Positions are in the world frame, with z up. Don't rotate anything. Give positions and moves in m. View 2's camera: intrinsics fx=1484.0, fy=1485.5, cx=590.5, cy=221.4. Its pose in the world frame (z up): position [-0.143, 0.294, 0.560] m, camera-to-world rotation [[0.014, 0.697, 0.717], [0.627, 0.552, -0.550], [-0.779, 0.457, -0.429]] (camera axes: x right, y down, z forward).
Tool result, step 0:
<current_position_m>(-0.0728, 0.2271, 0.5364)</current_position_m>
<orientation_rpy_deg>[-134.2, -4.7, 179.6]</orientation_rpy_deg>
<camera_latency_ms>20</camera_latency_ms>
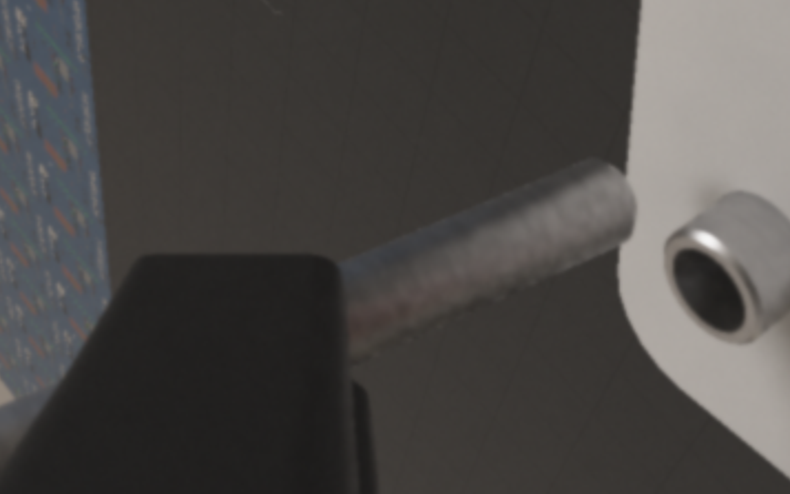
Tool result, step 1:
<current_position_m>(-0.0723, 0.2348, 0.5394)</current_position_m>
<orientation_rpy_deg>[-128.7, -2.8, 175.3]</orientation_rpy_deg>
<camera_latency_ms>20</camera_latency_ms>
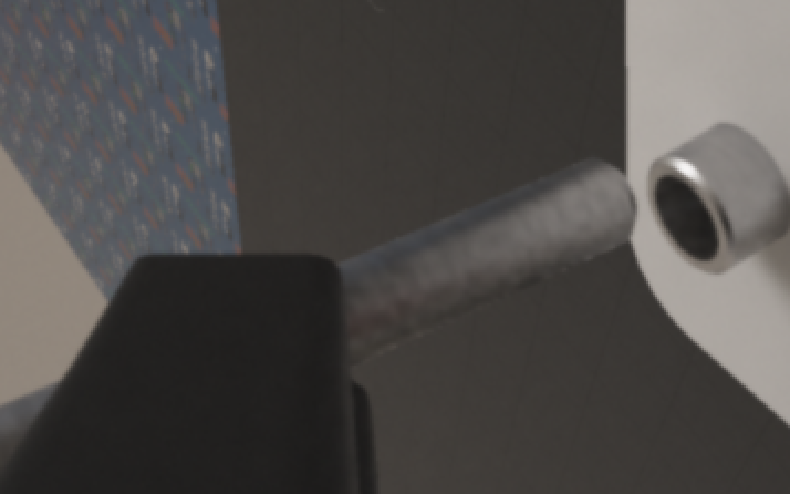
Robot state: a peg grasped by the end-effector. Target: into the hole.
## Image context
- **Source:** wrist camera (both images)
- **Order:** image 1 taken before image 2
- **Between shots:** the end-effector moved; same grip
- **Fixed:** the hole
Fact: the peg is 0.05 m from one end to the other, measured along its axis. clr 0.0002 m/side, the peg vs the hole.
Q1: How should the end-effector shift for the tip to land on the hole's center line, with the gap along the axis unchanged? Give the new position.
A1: (-0.0706, 0.2383, 0.5394)

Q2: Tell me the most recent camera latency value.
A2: 20 ms

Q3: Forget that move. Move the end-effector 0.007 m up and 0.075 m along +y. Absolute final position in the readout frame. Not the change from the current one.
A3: (-0.0723, 0.3098, 0.5464)
